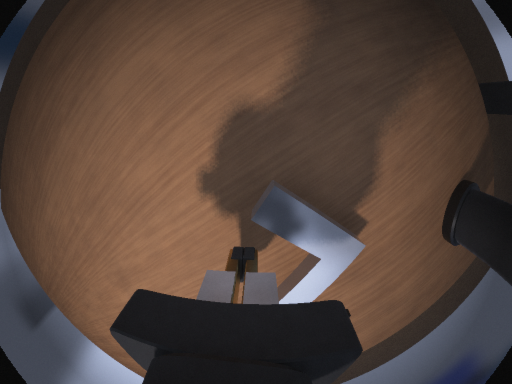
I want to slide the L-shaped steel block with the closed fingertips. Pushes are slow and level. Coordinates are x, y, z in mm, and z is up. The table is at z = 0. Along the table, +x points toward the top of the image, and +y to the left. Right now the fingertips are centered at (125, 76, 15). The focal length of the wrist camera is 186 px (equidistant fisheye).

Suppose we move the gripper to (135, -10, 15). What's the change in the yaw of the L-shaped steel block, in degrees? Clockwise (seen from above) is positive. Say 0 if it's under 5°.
38
